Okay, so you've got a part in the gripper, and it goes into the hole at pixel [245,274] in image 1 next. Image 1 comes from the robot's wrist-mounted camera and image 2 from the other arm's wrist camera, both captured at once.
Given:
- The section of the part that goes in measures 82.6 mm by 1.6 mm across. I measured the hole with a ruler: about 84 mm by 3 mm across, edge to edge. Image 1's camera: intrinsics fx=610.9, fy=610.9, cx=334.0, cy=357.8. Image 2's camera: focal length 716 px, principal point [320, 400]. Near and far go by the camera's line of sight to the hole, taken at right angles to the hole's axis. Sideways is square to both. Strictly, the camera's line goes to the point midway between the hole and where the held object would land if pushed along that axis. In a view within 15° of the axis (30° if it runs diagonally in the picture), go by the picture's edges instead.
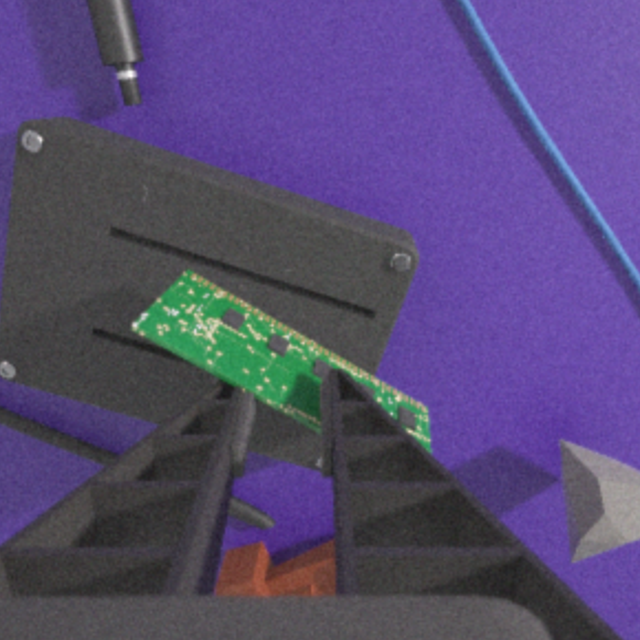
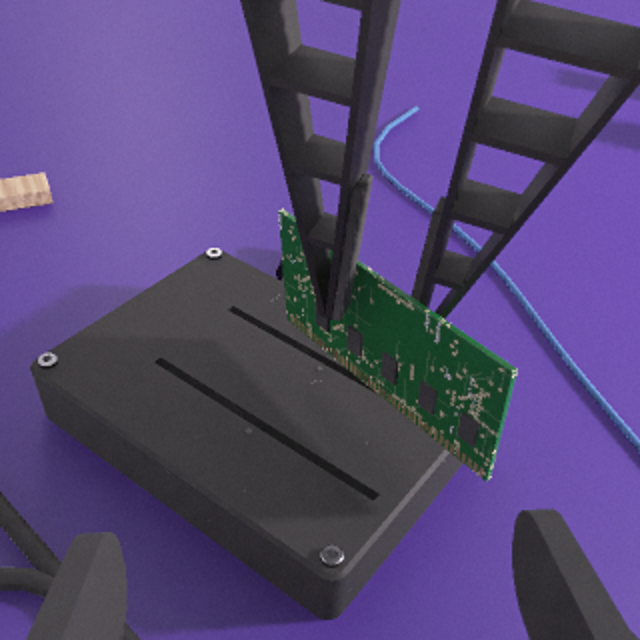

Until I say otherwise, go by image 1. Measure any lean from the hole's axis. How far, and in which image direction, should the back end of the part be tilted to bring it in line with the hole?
2° to the right
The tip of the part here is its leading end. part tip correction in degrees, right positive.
-2
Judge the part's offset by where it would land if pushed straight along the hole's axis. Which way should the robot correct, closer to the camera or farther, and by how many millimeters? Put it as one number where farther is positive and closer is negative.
-8.7 mm
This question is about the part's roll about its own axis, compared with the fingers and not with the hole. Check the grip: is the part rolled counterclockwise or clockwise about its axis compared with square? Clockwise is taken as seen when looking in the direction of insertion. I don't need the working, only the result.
clockwise
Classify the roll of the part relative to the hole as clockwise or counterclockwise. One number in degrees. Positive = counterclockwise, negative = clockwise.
-13
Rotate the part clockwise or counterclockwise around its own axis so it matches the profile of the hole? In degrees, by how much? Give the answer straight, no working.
13° counterclockwise
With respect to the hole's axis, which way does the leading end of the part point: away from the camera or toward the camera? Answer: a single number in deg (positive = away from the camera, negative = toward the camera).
-4
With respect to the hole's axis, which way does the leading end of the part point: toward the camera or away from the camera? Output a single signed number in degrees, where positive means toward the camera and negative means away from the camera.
4
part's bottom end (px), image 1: [310, 342]
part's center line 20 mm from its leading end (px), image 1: [300, 373]
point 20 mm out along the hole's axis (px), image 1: [232, 294]
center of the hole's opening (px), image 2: [327, 362]
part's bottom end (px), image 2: [378, 391]
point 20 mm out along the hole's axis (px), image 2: [331, 313]
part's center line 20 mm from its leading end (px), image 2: [380, 340]
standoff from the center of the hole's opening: 11.4 mm
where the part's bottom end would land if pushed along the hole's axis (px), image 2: [374, 418]
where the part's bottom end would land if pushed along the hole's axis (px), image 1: [313, 328]
